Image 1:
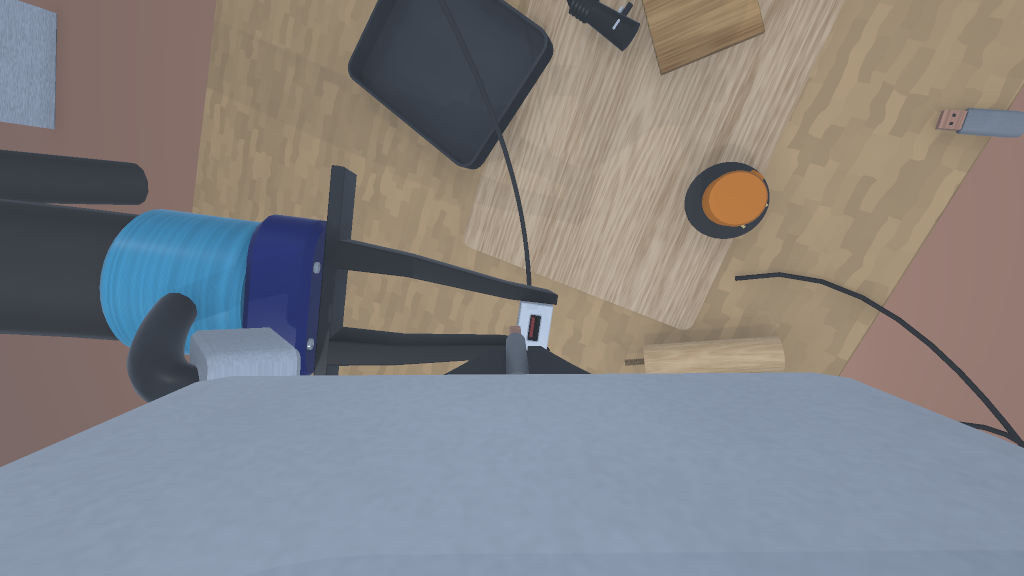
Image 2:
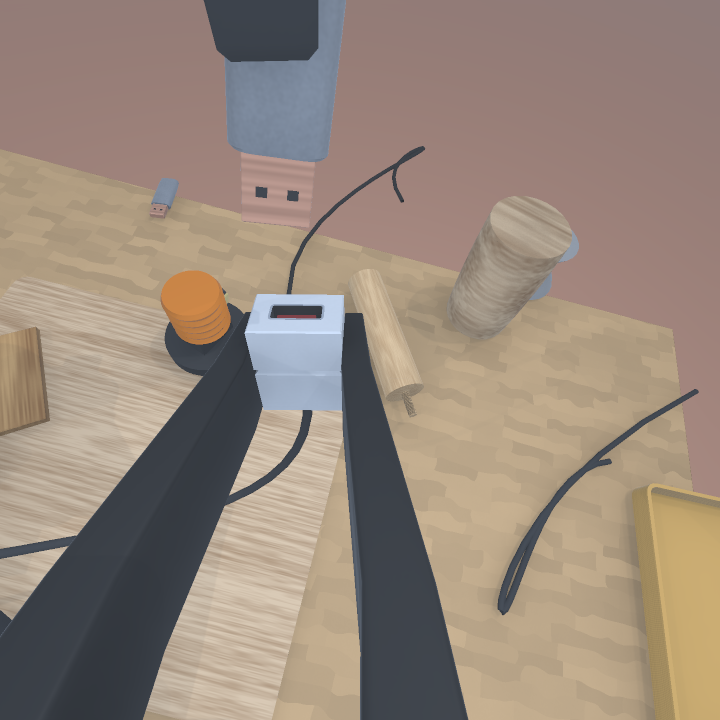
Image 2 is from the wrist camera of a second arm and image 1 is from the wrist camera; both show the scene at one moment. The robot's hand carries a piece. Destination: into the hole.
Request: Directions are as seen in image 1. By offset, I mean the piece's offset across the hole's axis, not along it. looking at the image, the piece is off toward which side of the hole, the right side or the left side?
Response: the left side
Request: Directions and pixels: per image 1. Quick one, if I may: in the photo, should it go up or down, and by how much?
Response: Down, 1.1 mm
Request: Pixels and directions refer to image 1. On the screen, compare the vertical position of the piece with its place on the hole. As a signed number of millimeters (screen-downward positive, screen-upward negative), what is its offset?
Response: -1.1 mm
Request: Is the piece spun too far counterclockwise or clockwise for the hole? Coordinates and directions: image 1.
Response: Counterclockwise
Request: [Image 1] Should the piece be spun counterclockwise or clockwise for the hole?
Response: Clockwise
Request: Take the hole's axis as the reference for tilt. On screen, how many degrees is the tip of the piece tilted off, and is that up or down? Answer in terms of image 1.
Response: 10°, up
